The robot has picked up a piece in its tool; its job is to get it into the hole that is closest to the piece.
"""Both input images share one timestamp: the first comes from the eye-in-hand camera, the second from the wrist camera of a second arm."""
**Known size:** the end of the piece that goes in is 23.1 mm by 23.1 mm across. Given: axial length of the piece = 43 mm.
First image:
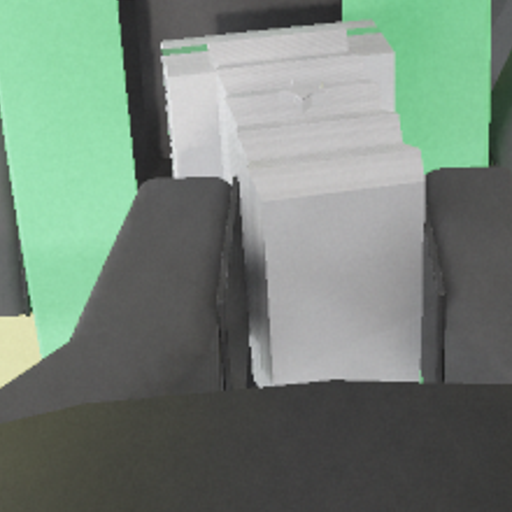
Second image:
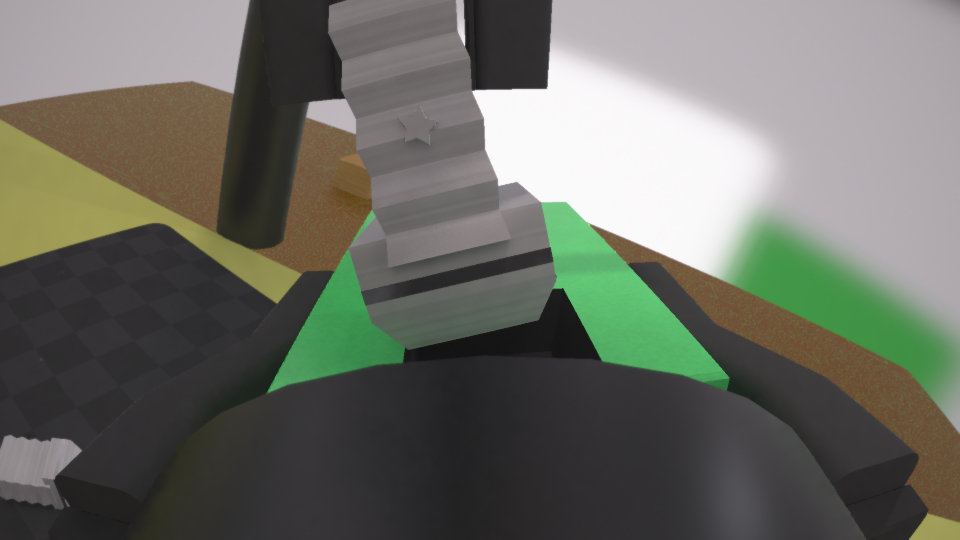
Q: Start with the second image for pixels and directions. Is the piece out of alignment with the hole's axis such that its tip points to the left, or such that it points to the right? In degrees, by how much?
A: 11.2° right
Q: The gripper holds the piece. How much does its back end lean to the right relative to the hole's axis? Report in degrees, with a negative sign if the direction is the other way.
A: -11.2
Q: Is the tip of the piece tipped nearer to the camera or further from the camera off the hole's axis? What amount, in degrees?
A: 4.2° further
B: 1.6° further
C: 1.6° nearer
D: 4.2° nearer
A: D
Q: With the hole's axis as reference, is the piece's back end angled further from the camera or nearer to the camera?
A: further
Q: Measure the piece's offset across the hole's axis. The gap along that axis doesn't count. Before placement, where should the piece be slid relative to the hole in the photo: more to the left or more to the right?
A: It should be slid more to the right.
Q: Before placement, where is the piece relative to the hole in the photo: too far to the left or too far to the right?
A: It's too far to the left.
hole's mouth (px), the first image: [235, 96]
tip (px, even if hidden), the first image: [263, 104]
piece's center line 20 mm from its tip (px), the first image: [295, 186]
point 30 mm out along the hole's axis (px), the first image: [217, 207]
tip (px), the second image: [470, 311]
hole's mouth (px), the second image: [495, 326]
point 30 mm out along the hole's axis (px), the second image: [490, 117]
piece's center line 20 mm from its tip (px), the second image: [437, 177]
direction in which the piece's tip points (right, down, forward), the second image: [0.22, 0.93, 0.28]
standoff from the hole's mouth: 0.25 cm
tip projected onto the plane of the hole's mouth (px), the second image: [471, 327]
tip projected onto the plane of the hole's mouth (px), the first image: [264, 96]
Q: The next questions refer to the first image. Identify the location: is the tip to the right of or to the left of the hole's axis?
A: right
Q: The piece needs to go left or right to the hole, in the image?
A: Left
